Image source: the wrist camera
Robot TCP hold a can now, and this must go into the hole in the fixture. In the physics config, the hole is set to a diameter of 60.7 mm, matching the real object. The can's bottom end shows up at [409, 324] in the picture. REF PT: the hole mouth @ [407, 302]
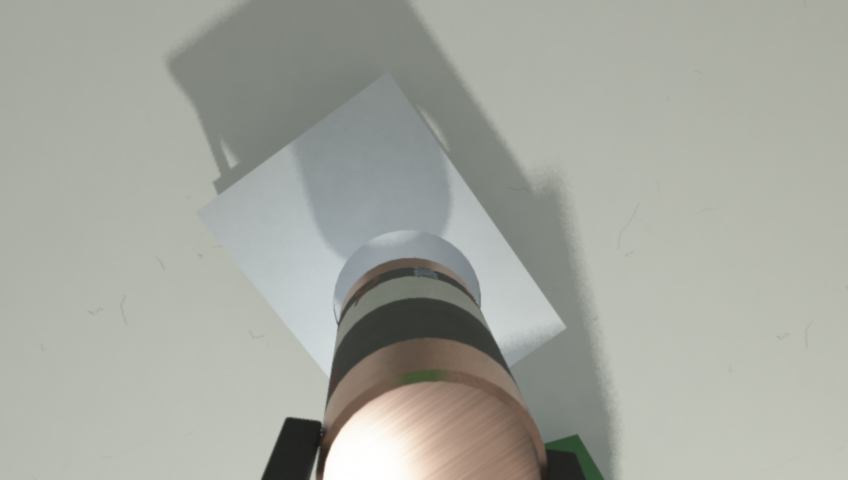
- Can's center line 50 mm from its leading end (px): [417, 379]
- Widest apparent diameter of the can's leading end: 130 px
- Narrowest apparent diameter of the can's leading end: 122 px
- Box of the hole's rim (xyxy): [333, 230, 480, 371]
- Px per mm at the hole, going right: 2.4
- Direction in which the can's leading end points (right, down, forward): [-0.07, -0.21, 0.98]
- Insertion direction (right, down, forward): [-0.07, -0.21, 0.98]
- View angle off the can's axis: 19 degrees
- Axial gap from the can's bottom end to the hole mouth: 27 mm
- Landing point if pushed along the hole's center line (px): [406, 303]
